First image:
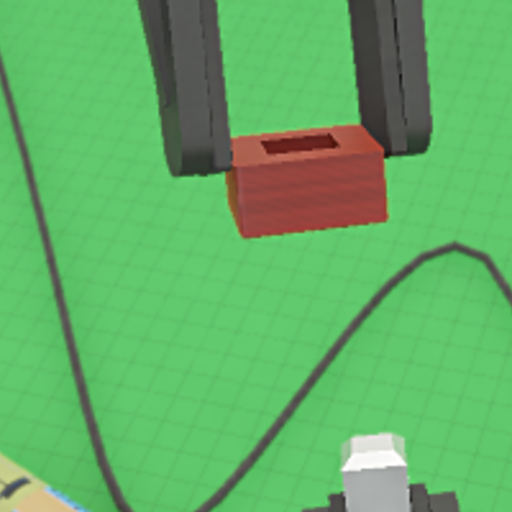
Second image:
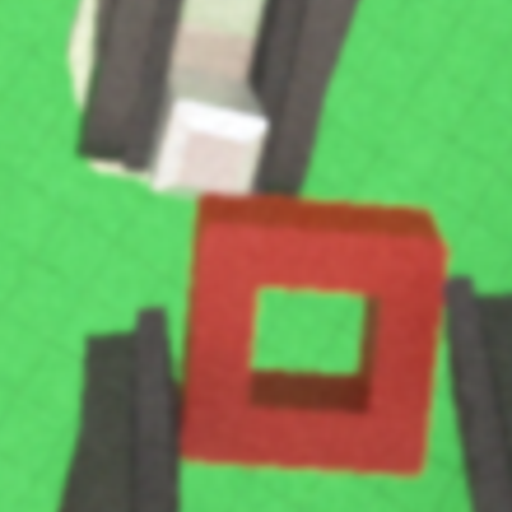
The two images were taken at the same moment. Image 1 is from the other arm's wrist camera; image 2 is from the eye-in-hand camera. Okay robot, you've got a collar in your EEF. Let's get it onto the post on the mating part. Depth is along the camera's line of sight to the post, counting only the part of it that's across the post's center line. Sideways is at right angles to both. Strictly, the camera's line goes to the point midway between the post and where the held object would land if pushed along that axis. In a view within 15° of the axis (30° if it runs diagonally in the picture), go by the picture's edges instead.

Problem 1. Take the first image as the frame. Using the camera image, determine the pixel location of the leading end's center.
(305, 213)

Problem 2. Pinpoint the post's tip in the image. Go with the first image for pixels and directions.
(372, 443)

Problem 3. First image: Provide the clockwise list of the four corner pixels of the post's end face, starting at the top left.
(352, 437), (391, 433), (392, 449), (352, 454)

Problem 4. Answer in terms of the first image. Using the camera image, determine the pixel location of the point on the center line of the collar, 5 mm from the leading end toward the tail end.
(302, 171)

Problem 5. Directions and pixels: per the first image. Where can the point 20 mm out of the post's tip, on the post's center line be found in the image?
(354, 283)

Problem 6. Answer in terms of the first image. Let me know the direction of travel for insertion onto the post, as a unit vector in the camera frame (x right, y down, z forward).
[0.10, 0.96, 0.25]

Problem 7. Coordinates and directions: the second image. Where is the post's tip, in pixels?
(211, 161)

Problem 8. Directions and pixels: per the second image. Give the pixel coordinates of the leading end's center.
(303, 312)

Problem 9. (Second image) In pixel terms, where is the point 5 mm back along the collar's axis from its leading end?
(310, 335)

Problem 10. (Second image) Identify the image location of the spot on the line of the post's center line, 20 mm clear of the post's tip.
(236, 230)

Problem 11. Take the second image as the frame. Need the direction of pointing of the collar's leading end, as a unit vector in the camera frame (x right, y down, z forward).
[-0.10, -0.14, 0.99]

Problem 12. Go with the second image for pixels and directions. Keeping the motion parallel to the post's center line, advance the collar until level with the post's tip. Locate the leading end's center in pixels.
(260, 205)

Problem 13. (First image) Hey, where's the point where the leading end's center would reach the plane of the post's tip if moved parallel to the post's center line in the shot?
(332, 438)

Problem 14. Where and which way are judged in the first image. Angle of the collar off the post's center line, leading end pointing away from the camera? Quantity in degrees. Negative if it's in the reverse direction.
-1

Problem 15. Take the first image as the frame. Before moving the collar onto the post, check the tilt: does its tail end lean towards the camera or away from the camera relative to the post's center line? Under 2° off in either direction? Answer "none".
none

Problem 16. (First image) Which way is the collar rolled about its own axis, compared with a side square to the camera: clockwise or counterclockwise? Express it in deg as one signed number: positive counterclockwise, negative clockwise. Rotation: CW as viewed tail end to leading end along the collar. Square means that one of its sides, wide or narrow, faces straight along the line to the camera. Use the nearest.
7

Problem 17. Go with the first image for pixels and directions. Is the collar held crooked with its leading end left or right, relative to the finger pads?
Right

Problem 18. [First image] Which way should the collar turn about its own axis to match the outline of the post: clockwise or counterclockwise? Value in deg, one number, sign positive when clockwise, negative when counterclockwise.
9

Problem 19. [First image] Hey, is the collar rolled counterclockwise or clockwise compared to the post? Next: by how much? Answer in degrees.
Counterclockwise, 9°

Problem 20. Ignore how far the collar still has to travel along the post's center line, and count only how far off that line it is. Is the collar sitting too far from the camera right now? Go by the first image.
Yes

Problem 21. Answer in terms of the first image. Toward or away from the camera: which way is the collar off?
Away from the camera

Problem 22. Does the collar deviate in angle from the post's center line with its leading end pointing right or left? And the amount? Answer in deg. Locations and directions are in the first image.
Left, 2°

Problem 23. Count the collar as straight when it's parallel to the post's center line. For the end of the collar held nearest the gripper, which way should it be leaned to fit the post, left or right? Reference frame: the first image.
left

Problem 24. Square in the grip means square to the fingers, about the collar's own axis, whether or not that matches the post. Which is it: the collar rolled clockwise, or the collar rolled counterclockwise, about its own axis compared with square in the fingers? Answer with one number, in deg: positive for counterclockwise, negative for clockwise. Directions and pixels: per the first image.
-11
